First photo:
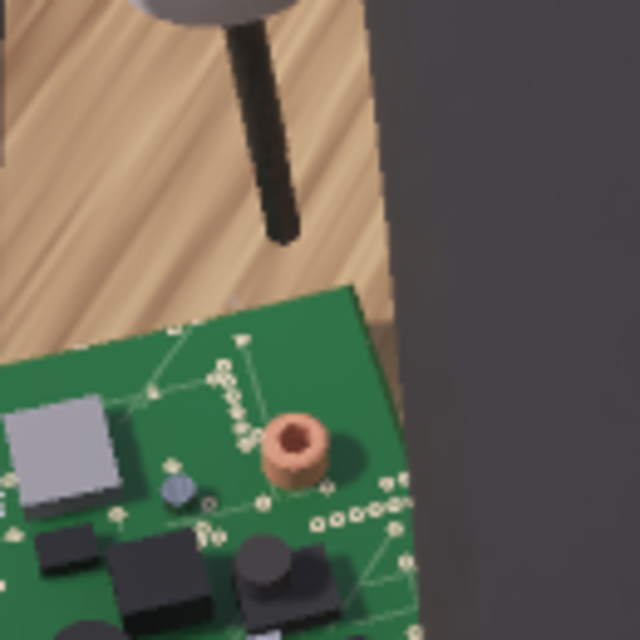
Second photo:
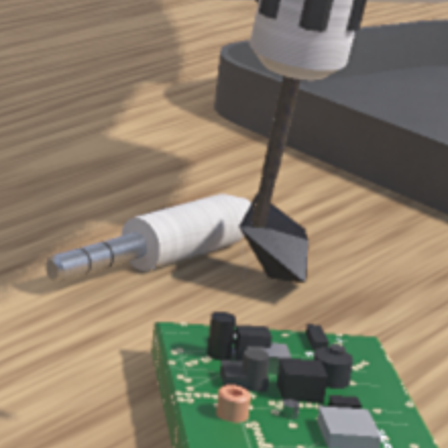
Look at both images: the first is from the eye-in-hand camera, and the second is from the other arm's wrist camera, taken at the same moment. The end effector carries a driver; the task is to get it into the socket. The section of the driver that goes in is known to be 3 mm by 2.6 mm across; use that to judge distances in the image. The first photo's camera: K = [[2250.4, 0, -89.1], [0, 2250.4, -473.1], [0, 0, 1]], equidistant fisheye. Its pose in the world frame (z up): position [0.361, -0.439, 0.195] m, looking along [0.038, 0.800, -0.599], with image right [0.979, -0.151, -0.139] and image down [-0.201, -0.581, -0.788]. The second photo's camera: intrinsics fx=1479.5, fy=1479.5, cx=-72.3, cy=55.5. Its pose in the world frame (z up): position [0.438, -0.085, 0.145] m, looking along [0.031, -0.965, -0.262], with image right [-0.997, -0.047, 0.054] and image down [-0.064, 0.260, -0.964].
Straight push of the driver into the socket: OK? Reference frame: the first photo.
No. Swing the driver's rear end 6° right and 3° to the near side, pivoting on its bottom. Roll it 11° counterclockwise, as seen from its rear end. Shift the driver 0.6 mm right. Then slide it straight in.
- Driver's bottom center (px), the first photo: x=284, y=232
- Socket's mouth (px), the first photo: x=295, y=438
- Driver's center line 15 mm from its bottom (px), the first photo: x=260, y=111
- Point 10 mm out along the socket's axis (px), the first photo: x=294, y=383
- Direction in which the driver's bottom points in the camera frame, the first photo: [0.23, 0.81, 0.54]
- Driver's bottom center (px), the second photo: x=257, y=225
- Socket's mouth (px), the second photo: x=234, y=392
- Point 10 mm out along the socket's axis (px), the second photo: x=240, y=344
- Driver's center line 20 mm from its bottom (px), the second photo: x=281, y=124
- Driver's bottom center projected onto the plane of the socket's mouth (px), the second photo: x=237, y=392
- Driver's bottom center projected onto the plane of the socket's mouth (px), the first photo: x=288, y=440

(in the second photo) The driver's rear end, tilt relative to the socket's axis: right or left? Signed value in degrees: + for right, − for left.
+6

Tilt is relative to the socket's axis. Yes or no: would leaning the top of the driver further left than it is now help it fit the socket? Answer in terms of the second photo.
yes
